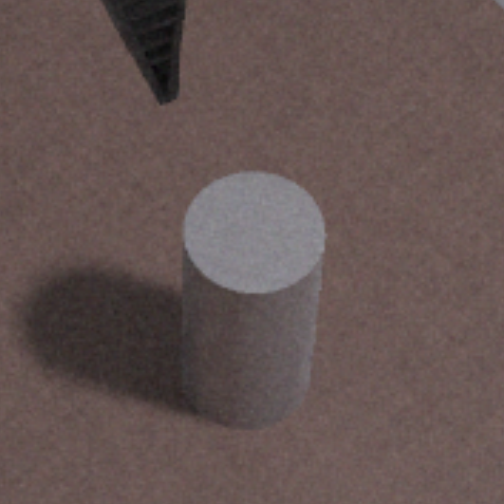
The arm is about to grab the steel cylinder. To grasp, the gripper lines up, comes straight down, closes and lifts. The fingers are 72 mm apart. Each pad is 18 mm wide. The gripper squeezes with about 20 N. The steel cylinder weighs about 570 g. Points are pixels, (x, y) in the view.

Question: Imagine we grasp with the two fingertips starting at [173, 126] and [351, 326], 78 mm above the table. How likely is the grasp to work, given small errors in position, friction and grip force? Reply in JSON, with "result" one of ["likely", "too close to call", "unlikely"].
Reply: {"result": "unlikely"}
